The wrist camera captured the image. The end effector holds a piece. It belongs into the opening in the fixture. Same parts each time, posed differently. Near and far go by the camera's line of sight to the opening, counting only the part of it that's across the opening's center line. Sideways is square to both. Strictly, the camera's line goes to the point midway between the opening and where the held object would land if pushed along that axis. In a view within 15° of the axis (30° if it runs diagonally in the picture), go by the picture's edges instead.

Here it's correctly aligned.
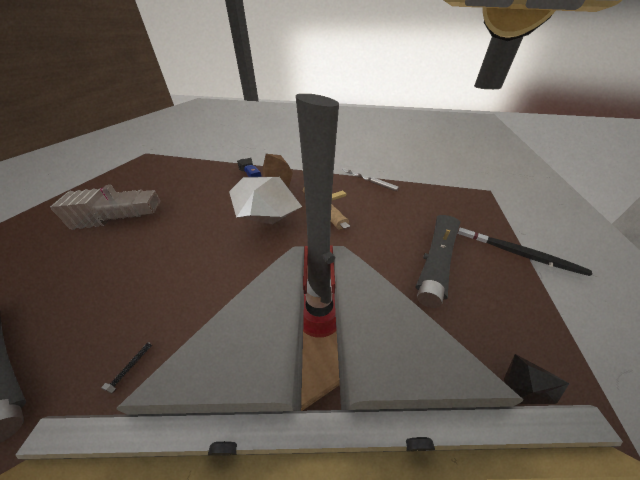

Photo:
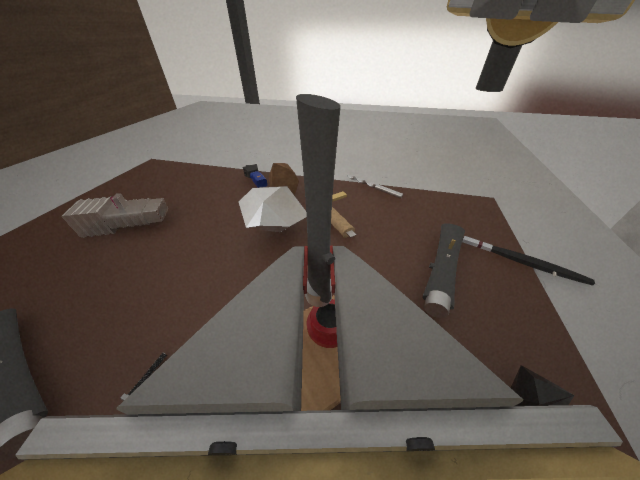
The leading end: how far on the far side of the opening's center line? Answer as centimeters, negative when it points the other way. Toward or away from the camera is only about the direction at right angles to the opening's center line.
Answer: +0.26
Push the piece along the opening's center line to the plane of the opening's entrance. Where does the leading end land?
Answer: [319, 310]
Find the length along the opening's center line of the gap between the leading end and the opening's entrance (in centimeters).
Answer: 1.23 cm

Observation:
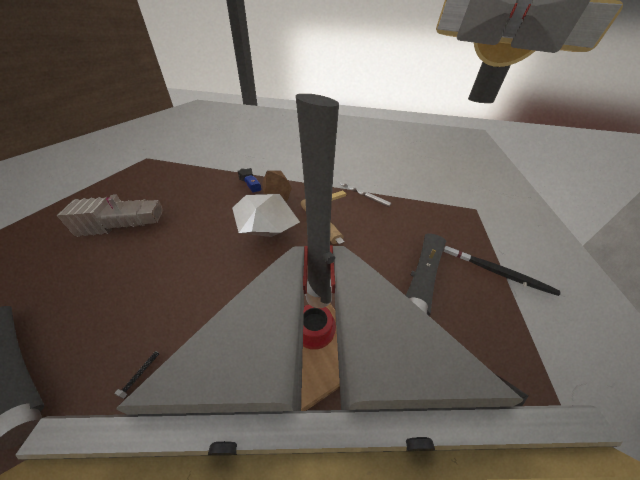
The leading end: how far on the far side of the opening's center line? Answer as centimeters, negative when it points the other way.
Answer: -0.12
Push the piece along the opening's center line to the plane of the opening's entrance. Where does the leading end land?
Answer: [318, 321]
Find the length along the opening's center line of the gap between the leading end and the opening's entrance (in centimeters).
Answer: 2.16 cm

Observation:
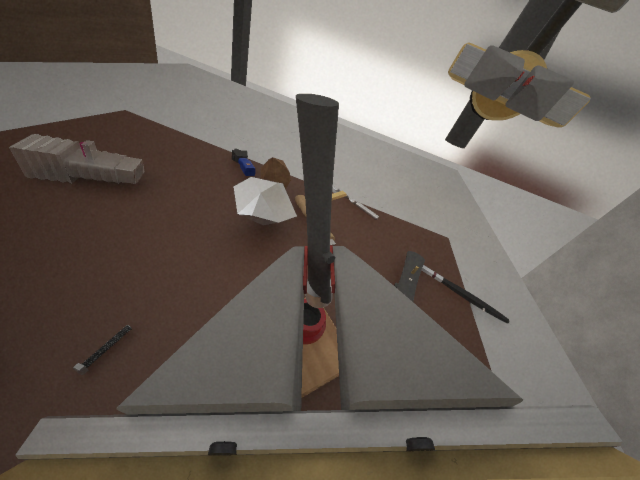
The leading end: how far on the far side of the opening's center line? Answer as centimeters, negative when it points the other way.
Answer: -0.30
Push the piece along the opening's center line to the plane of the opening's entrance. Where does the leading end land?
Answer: [308, 319]
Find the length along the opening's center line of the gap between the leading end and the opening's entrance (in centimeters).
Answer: 2.00 cm

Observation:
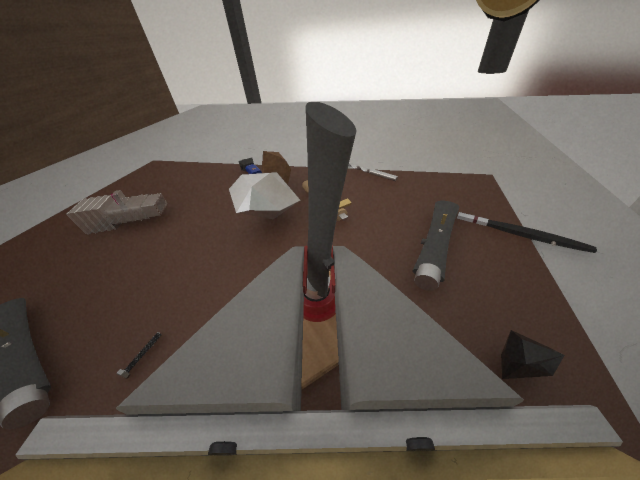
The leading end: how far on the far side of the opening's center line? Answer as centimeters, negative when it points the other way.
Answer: -0.15
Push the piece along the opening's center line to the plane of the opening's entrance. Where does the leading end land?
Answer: [316, 292]
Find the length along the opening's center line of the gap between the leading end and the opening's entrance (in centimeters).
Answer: 0.39 cm

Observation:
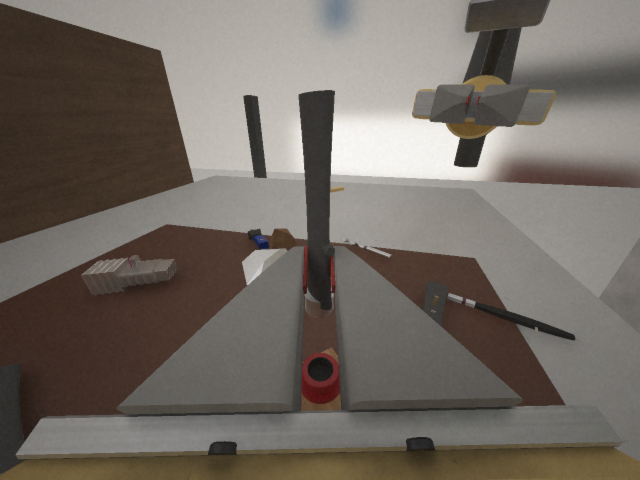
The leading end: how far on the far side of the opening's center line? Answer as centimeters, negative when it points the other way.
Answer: 0.00
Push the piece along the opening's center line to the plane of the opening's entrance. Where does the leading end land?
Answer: [320, 368]
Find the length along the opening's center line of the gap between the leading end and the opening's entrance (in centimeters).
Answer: 4.11 cm

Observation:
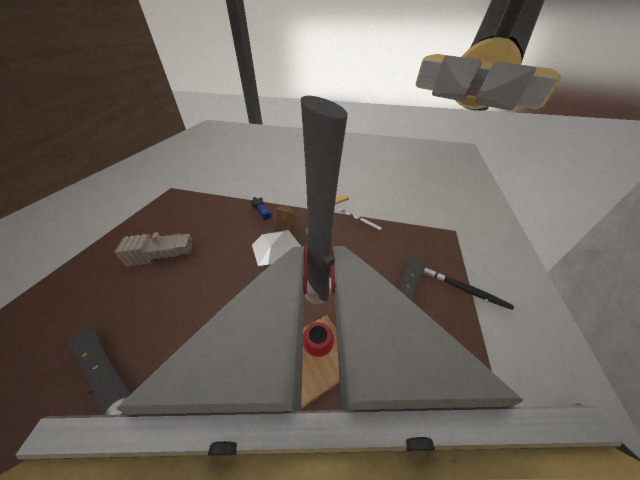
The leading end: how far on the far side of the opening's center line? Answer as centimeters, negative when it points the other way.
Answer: -1.32
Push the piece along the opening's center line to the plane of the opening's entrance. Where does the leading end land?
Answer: [318, 353]
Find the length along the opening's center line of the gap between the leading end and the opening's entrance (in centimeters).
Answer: 7.00 cm
